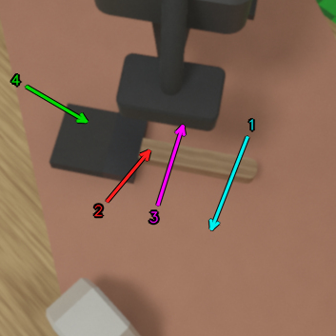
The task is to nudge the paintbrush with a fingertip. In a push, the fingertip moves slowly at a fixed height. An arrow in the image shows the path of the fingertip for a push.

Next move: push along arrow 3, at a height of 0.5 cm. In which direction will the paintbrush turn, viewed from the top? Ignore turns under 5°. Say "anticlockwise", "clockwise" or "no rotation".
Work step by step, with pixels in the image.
The push goes from (158, 204) to (182, 126).
In the image, it goes mostly up.
The center of mass is at (133, 149).
The push's line passes right of the center of mass.
Pushing up, right of the center of mass, turns it counterclockwise.
Answer: anticlockwise
